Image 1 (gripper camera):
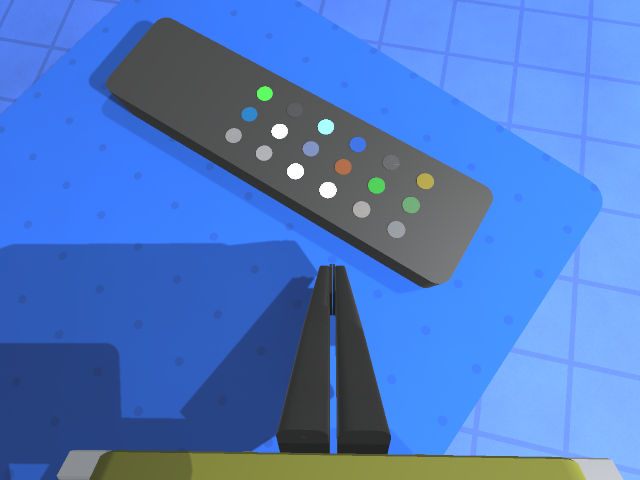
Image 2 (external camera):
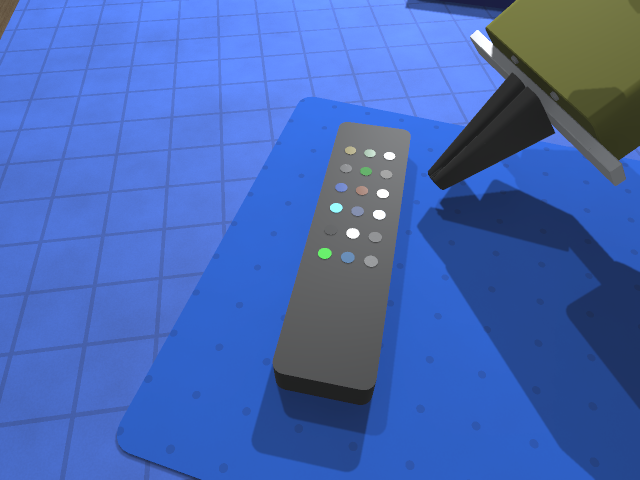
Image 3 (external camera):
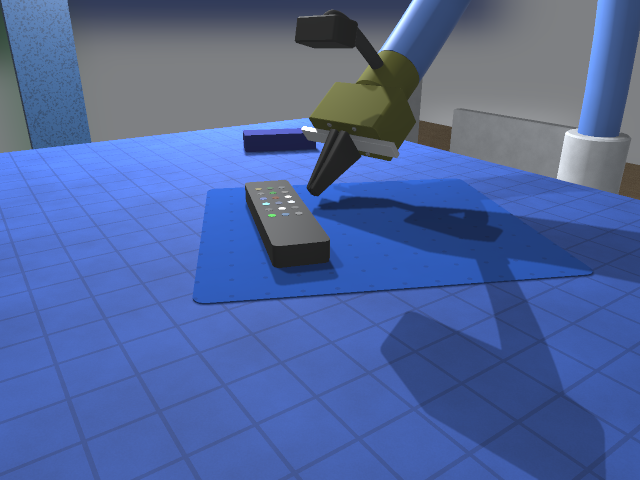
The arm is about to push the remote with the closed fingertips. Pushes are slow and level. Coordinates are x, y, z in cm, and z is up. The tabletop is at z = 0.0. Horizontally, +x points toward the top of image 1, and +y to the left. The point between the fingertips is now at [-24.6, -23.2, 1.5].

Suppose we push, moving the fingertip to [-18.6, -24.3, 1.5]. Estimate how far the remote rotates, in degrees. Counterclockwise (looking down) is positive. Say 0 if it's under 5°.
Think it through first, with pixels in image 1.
The push goes from [332, 275] to [355, 138].
In image 1, it goes mostly up.
The center of mass is at [290, 146]. Projected to the push's height, it's at [288, 140].
The push's line passes right of the center of mass.
Pushing up, right of the center of mass, turns it counterclockwise.
Answer: 24
